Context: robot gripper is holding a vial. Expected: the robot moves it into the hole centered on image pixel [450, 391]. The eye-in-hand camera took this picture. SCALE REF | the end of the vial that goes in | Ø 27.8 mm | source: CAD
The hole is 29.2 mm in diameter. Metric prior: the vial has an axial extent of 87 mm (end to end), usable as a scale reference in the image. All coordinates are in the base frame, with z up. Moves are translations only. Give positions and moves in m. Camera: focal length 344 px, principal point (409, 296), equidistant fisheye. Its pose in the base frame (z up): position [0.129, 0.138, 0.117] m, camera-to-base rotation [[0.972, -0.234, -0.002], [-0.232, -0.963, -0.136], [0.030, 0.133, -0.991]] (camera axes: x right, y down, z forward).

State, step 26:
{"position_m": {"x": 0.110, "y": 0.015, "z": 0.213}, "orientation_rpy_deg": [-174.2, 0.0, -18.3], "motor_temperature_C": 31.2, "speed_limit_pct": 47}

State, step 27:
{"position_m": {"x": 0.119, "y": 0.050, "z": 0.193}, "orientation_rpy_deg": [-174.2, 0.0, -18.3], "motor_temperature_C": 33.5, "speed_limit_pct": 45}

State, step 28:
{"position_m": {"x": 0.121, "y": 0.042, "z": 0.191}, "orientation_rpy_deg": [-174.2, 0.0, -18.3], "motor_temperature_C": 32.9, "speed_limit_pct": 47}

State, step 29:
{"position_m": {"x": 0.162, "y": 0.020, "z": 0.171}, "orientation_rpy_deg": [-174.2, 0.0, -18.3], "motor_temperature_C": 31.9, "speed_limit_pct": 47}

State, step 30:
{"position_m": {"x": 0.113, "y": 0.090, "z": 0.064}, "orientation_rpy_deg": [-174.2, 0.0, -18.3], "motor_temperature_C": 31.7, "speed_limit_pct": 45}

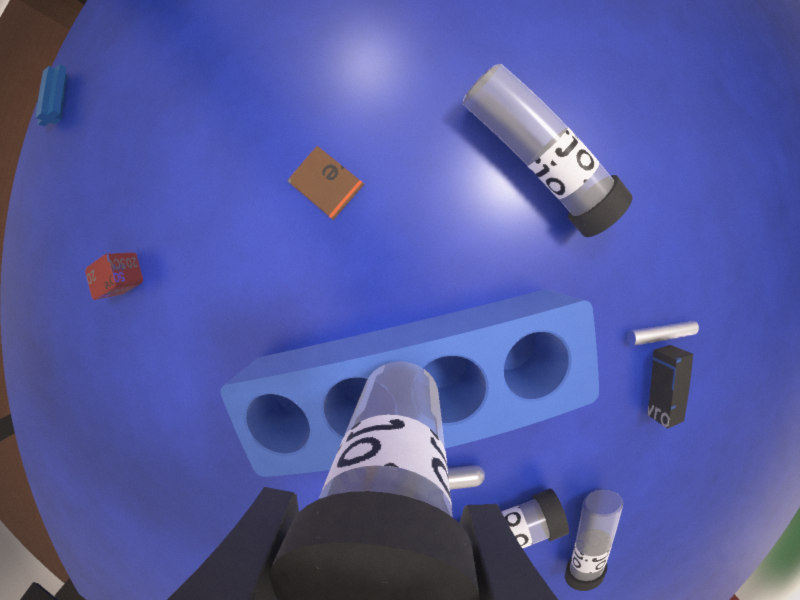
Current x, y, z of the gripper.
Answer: {"x": 0.113, "y": 0.090, "z": 0.064}
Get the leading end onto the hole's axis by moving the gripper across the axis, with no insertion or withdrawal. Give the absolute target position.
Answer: {"x": 0.131, "y": 0.085, "z": 0.064}
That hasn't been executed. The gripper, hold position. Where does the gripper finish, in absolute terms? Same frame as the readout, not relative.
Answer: {"x": 0.113, "y": 0.090, "z": 0.064}
